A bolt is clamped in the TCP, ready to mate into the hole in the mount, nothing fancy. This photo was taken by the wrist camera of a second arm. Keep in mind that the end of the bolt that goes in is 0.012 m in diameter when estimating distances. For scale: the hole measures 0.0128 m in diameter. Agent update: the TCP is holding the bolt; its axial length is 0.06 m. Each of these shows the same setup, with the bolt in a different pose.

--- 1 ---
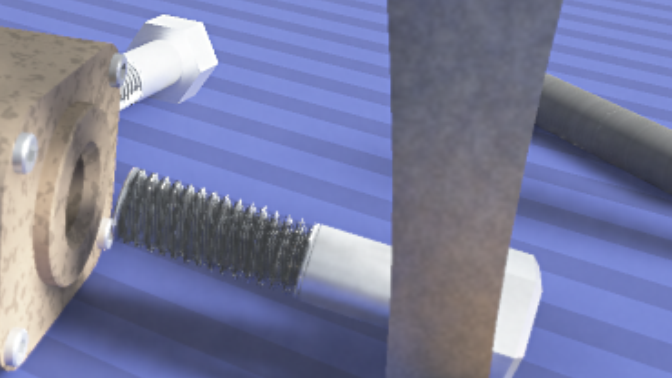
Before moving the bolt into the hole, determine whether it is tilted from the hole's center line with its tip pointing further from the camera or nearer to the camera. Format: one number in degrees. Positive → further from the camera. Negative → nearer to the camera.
-3

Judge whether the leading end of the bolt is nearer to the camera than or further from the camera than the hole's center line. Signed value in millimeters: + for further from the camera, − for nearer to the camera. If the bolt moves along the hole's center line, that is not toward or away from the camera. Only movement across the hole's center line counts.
1.8

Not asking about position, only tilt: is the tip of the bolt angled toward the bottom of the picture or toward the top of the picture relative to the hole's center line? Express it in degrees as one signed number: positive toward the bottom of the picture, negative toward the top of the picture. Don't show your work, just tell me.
-7

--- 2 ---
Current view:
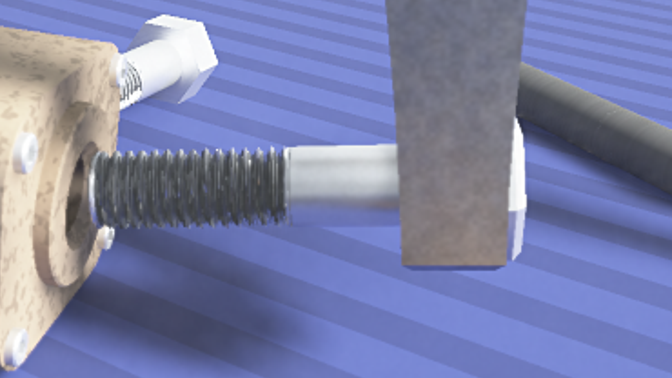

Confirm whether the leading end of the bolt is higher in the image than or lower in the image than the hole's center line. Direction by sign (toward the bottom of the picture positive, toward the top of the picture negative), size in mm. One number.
-1.2

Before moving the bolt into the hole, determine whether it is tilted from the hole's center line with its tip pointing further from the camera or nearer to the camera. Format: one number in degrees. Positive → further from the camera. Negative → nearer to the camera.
-1

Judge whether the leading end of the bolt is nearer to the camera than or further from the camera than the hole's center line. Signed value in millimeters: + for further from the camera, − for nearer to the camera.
-1.8

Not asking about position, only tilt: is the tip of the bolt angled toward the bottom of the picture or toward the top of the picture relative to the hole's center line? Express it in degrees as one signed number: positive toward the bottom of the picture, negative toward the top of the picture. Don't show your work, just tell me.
11

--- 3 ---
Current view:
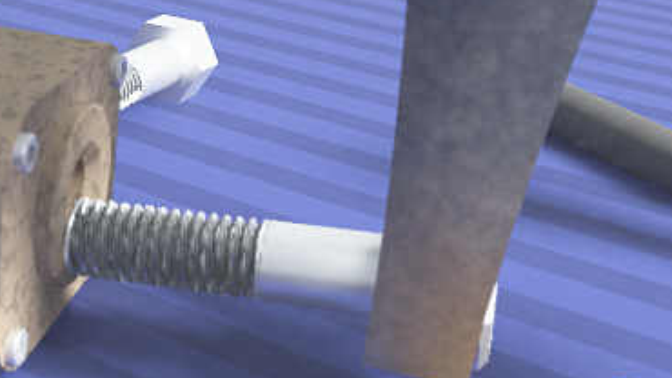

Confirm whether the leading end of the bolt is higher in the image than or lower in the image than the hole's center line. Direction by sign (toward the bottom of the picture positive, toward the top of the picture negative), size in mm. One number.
6.1

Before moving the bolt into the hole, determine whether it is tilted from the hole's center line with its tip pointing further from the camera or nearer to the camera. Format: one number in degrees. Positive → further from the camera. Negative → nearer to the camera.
4

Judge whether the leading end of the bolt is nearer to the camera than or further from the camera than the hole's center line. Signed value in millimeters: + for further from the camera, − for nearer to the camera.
-2.1

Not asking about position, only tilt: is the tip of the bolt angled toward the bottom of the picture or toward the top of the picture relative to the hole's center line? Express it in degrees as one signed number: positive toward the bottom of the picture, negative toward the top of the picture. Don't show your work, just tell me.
3

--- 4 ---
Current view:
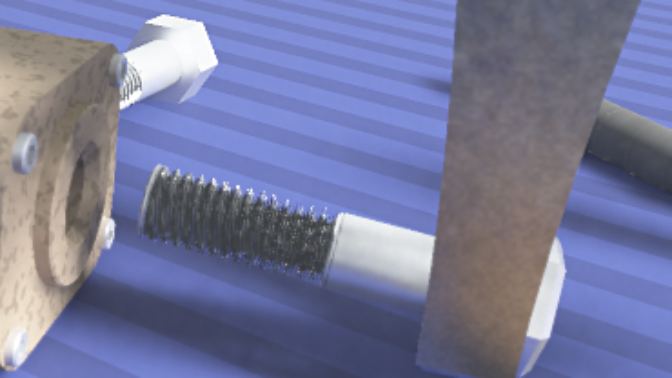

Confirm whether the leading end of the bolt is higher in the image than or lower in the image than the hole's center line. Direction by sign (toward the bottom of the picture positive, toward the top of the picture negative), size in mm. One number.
-1.2

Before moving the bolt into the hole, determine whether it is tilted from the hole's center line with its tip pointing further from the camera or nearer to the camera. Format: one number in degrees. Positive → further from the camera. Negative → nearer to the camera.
-4

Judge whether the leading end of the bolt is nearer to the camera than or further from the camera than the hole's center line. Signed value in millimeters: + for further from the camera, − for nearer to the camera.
5.1

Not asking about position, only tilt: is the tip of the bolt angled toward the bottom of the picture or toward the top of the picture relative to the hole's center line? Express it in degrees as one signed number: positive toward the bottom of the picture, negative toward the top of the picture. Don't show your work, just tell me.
-5

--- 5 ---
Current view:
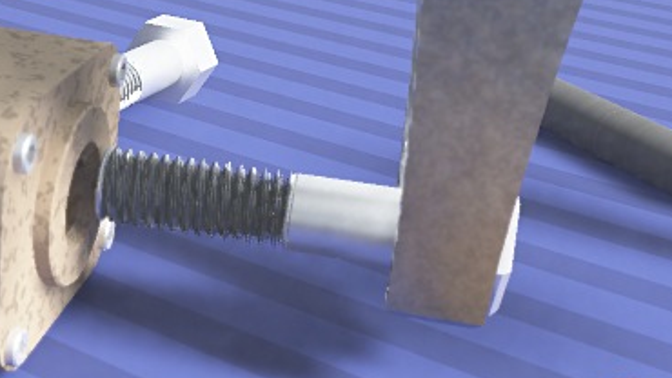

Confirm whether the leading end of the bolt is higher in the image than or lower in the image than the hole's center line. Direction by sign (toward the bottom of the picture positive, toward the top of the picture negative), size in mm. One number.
-2.5

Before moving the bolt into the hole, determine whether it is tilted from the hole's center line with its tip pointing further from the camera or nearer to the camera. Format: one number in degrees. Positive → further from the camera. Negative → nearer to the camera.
-3

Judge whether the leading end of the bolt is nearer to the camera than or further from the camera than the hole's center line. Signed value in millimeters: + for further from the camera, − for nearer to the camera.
4.0

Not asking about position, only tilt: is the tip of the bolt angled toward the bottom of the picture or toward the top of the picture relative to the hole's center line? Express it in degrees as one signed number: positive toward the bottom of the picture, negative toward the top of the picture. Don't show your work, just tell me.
2

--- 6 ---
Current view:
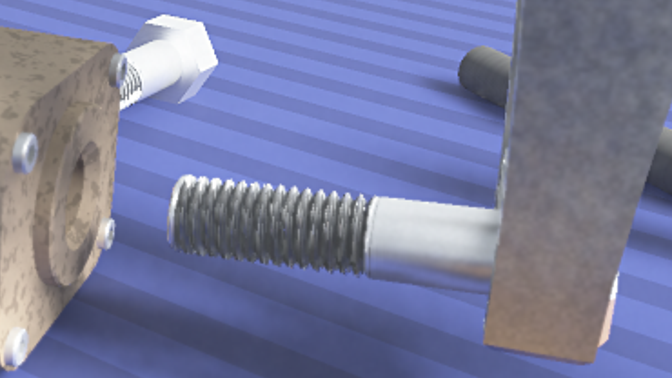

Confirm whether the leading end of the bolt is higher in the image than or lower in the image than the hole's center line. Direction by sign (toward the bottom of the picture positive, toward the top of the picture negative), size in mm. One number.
-0.1

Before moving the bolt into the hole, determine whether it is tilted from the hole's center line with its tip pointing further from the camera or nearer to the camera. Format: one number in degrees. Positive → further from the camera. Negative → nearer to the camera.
6

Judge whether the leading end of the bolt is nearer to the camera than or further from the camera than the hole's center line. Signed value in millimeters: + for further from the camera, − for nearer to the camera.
-0.1

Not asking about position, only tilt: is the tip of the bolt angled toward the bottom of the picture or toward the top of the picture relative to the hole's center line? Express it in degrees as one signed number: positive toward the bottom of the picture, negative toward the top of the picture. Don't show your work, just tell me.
3

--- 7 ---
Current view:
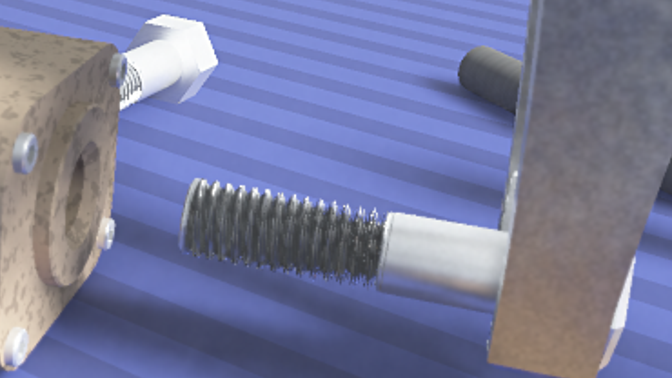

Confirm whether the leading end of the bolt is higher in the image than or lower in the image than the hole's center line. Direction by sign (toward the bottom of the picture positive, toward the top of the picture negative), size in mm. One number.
0.0

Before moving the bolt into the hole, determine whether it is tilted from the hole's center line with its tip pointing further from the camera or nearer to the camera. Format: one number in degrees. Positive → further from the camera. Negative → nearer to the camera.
0

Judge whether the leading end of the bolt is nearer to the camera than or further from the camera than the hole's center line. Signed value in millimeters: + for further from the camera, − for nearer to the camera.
0.0

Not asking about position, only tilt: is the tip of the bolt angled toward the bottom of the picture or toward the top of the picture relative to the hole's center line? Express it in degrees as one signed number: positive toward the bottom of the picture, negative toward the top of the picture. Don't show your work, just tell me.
0
